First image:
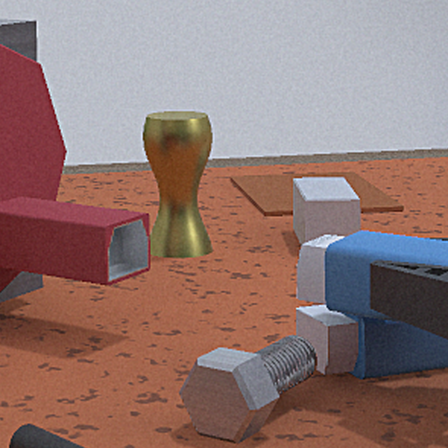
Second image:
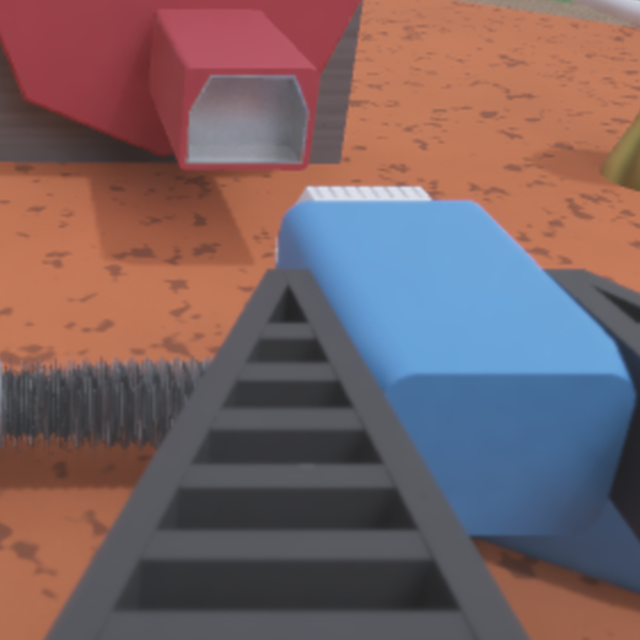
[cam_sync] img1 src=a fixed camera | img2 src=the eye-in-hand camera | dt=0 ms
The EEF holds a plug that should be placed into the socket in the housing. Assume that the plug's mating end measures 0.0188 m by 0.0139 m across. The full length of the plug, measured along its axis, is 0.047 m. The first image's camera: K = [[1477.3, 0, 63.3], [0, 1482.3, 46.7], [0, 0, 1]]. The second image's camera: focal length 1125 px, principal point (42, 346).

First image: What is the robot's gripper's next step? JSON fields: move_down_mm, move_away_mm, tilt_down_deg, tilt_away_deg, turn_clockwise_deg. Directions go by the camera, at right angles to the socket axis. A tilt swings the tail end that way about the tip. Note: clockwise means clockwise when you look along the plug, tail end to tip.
{"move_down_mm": 3.0, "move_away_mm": -0.6, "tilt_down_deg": 0, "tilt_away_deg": 2, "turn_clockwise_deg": 1}
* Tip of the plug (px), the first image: (314, 265)
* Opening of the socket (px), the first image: (128, 248)
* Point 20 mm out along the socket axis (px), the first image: (186, 257)
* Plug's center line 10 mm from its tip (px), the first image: (348, 270)
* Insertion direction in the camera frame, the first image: [-0.79, -0.04, 0.61]
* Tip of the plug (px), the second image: (355, 241)
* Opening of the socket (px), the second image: (248, 120)
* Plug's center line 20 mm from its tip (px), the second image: (403, 315)
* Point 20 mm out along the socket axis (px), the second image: (273, 158)
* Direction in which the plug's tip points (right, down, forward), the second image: [0.00, -0.46, 0.89]
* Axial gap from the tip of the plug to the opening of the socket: 59.0 mm
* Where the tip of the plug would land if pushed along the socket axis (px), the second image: (258, 104)
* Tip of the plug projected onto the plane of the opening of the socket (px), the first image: (130, 238)

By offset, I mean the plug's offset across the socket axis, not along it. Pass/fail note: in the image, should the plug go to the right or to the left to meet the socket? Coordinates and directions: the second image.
To the left

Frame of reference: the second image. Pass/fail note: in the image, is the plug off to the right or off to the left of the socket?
Off to the right
